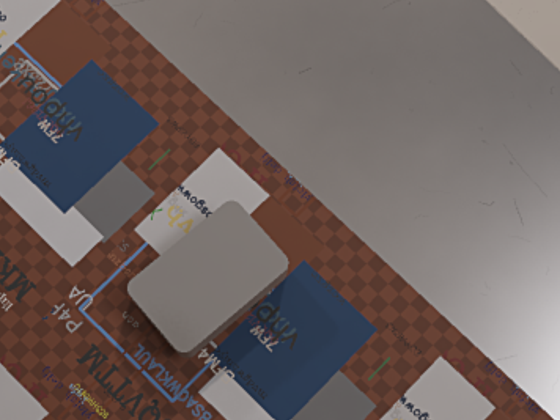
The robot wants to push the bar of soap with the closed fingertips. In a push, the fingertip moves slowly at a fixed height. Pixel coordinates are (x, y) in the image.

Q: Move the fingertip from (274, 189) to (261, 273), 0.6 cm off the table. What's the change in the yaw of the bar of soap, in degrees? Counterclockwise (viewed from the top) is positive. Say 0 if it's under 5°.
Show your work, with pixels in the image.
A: In the image, it goes mostly down.
The center of mass is at (209, 279).
The push's line passes right of the center of mass.
Pushing down, right of the center of mass, turns it clockwise.
Answer: -24
